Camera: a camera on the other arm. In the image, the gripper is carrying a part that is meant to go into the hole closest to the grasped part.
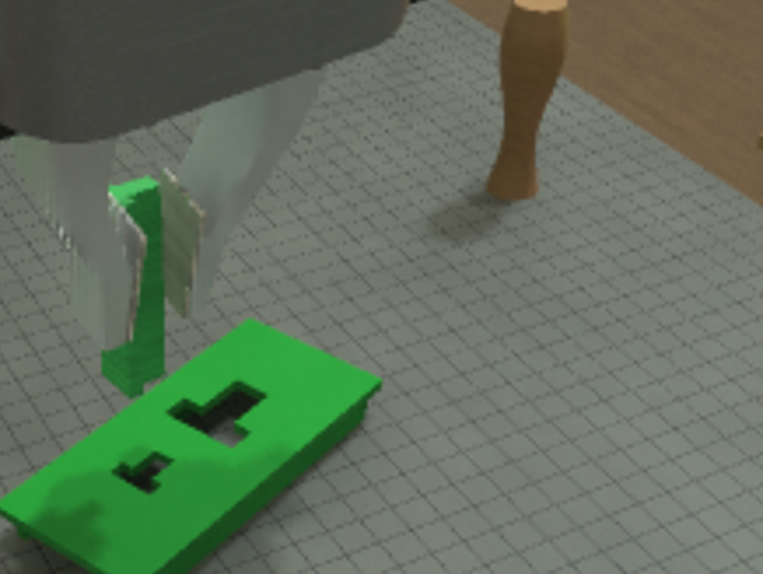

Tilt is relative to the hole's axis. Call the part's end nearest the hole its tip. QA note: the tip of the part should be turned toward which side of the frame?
Right
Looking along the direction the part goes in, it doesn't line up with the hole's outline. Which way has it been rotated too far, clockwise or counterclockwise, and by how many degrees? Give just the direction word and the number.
clockwise 15
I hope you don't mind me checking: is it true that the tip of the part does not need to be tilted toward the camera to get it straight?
Yes
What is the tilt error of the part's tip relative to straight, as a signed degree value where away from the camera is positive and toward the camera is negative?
-3°
